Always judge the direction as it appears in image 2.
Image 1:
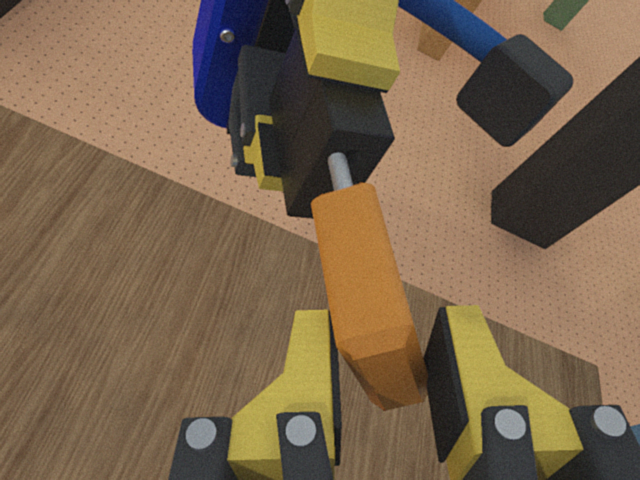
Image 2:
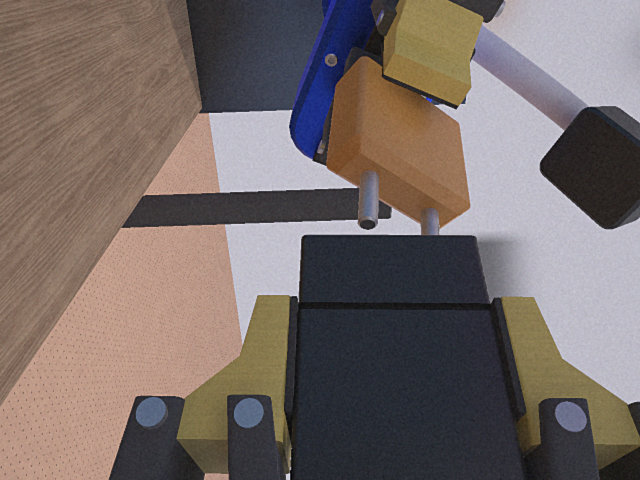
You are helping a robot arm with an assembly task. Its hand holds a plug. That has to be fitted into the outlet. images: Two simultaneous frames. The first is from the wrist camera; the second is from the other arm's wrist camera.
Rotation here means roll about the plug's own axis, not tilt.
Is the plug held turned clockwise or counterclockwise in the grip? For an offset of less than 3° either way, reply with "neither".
clockwise
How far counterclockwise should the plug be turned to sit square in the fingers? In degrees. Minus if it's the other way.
14
